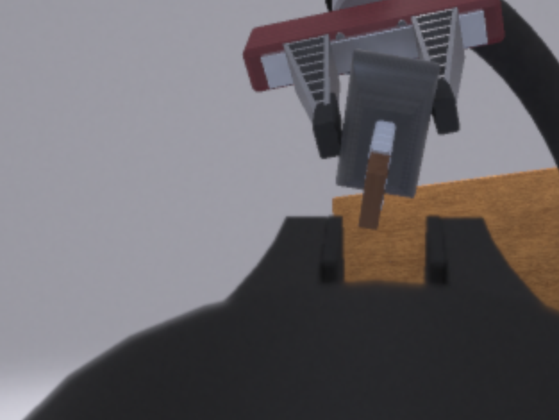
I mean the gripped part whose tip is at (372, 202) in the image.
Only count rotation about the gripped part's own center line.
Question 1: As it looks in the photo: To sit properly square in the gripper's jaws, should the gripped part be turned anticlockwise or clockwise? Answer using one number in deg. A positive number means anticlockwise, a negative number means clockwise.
20
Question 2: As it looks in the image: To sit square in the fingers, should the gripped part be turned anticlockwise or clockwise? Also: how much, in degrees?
anticlockwise, 20°
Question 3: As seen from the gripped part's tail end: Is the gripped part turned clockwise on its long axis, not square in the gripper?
no
